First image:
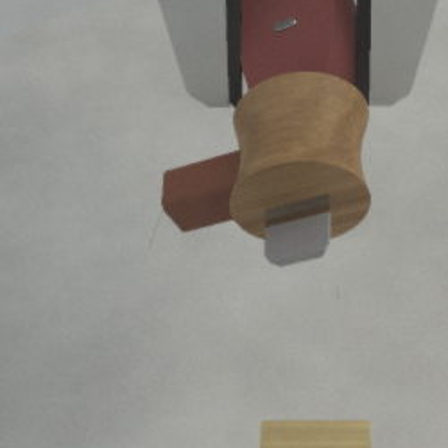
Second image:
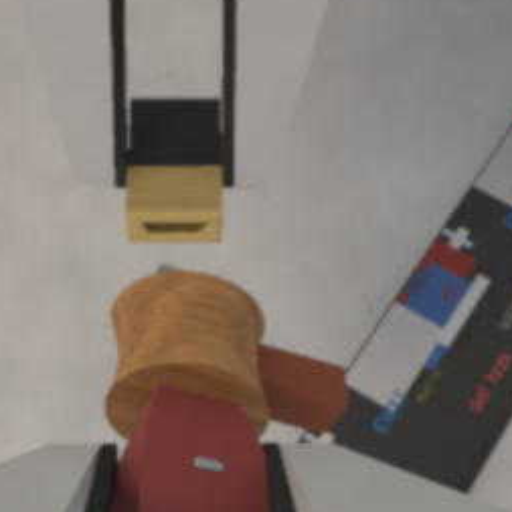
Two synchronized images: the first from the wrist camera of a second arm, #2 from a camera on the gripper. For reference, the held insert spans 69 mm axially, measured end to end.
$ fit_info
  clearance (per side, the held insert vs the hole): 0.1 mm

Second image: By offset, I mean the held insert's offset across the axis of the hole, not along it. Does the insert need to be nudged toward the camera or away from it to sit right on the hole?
Away from it
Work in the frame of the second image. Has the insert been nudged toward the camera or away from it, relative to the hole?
Toward it
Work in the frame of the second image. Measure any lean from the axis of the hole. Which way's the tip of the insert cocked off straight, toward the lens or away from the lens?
Away
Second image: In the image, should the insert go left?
Yes
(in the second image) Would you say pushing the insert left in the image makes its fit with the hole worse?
No
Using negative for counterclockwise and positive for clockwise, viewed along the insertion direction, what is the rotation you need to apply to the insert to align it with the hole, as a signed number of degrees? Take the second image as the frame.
-22°
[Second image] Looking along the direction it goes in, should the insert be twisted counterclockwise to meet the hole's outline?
Yes.
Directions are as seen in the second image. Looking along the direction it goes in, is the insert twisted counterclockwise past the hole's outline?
No.
